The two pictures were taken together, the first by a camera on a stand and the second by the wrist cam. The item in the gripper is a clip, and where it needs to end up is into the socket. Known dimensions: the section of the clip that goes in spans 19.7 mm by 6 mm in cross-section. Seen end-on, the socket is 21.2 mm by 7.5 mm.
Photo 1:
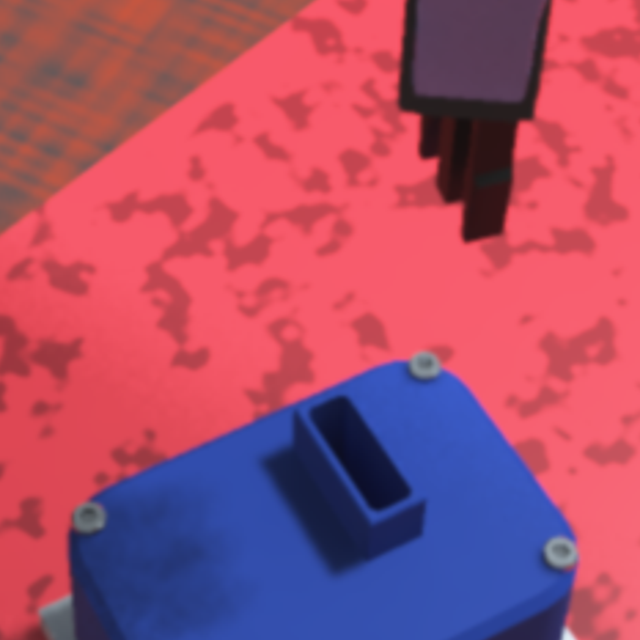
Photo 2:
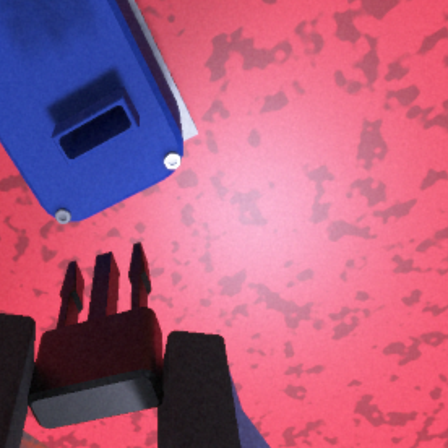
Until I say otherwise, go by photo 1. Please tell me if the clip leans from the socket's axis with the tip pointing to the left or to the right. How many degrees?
0 degrees

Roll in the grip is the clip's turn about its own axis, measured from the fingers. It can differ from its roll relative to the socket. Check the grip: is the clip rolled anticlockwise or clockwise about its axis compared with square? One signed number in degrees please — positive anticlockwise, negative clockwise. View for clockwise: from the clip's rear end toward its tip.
24

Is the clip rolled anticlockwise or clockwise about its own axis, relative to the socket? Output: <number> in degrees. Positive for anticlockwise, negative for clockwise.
-10

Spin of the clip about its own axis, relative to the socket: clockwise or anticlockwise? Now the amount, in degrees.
Clockwise, 10 degrees

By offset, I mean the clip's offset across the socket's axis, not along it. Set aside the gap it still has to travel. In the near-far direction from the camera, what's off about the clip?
It's too far from the camera.

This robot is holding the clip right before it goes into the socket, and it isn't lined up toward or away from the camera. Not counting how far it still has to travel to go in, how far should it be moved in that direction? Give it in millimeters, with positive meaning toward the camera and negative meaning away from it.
+8.1 mm

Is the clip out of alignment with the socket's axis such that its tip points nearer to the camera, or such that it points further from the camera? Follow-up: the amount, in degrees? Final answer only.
0 degrees
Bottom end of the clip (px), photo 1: [460, 192]
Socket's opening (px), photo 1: [358, 452]
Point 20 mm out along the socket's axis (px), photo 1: [364, 375]
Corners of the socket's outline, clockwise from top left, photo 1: [304, 410], [345, 392], [415, 494], [373, 515]
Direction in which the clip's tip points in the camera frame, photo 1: [0.01, 0.73, 0.68]
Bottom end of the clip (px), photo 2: [108, 263]
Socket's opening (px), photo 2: [94, 133]
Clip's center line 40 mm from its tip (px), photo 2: [97, 370]
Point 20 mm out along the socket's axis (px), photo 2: [89, 158]
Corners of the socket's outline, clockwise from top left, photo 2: [56, 139], [120, 103], [133, 126], [69, 161]
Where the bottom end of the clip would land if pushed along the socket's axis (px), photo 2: [117, 172]
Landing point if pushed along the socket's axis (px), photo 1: [434, 417]

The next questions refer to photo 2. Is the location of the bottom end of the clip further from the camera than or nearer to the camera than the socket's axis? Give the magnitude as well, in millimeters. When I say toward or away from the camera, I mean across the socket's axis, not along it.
Further, 11.0 mm

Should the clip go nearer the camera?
Yes
